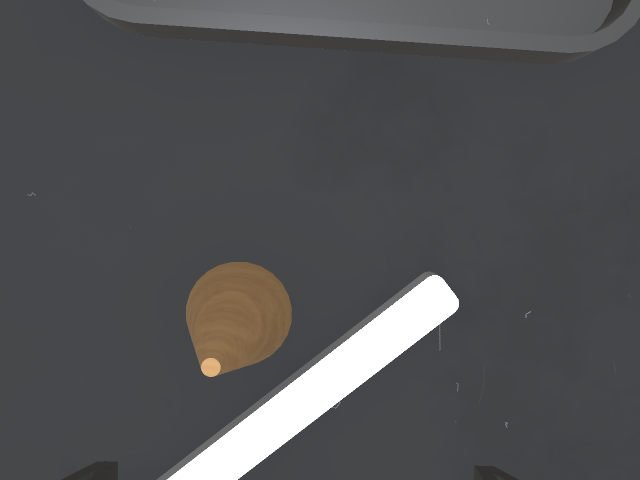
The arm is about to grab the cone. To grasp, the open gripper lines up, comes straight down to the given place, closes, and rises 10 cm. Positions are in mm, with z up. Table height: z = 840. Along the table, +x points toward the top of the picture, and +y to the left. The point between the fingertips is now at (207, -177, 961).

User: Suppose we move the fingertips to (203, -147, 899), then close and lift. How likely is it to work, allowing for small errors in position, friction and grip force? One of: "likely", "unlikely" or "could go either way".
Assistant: unlikely

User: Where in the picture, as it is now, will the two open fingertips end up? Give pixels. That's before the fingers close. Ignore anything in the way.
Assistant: (89, 391) and (326, 395)

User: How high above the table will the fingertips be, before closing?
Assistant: 59 mm
